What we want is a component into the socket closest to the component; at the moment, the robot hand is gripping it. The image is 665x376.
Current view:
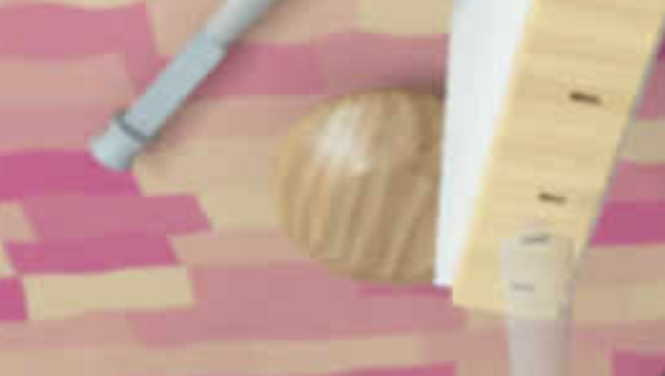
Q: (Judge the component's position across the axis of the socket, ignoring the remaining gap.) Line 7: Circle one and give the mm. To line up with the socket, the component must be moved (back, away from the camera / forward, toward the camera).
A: Back, away from the camera, 2.2 mm
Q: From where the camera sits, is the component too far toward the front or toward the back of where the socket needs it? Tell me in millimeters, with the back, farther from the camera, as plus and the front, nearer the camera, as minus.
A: -2.2 mm
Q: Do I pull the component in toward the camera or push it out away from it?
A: Push it out away from the camera, 2.2 mm.
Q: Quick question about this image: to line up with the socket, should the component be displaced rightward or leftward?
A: It should be displaced rightward.
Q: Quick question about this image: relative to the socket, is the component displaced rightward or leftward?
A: It's displaced leftward.
